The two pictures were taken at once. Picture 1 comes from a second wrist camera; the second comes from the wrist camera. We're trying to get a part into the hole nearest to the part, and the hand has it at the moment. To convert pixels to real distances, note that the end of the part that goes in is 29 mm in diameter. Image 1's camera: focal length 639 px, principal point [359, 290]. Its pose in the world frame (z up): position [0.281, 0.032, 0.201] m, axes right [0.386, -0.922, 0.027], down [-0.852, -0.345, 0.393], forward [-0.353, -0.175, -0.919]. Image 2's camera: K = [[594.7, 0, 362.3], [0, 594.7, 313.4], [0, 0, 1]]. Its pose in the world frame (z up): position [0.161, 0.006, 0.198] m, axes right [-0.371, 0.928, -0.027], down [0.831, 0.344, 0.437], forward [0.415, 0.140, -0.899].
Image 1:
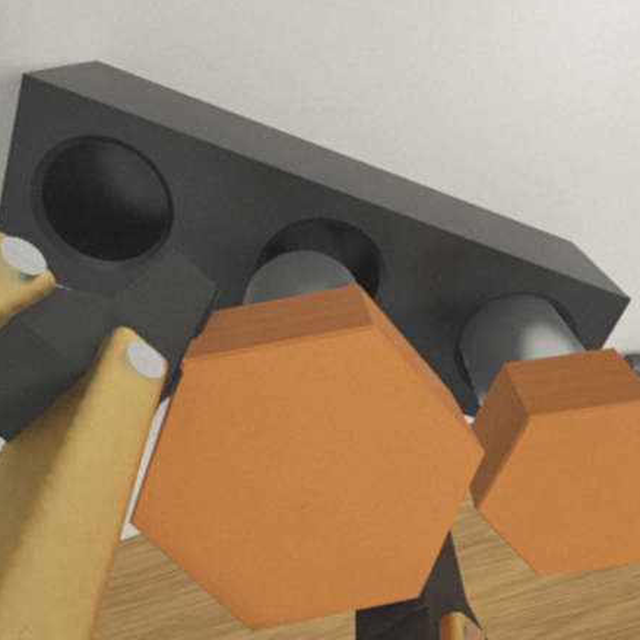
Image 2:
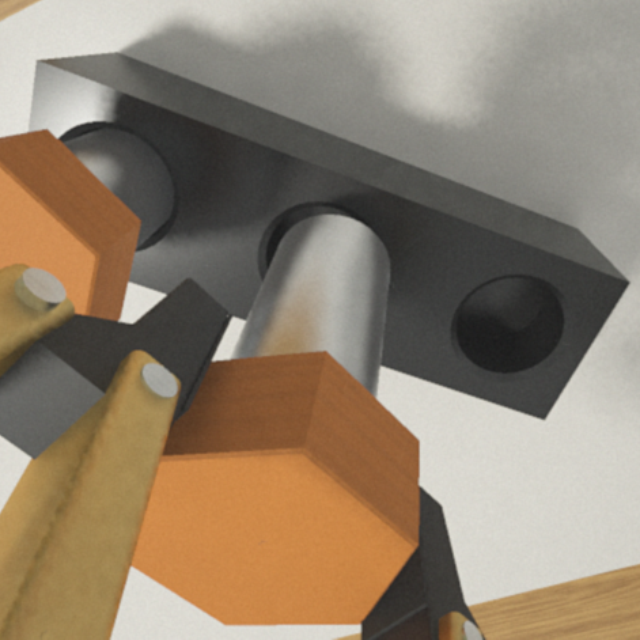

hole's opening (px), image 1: [321, 281]
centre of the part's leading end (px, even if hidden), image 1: [303, 306]
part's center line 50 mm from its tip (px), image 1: [305, 385]
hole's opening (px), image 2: [320, 263]
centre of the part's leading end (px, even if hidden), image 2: [333, 263]
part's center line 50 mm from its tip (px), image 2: [299, 396]
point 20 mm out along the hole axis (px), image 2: [313, 293]
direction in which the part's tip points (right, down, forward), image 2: [0.09, -0.56, 0.82]
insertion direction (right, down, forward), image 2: [0.03, -0.44, 0.90]
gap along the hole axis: 8.4 mm
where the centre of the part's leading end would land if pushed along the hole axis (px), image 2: [336, 252]
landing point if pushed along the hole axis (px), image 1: [305, 292]
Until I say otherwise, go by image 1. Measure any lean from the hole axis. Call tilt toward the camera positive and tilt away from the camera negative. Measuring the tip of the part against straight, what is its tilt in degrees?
-9°
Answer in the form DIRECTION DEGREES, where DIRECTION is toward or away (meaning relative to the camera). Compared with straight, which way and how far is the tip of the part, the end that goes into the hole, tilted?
away 9
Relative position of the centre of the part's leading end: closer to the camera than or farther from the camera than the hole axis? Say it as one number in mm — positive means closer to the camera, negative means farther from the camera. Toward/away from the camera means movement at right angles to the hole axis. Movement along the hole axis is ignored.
-3.7
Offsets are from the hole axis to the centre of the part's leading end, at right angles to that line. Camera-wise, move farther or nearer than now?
Nearer
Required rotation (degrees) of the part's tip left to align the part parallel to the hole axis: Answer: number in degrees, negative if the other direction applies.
-3
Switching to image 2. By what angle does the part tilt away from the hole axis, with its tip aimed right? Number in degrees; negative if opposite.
+2
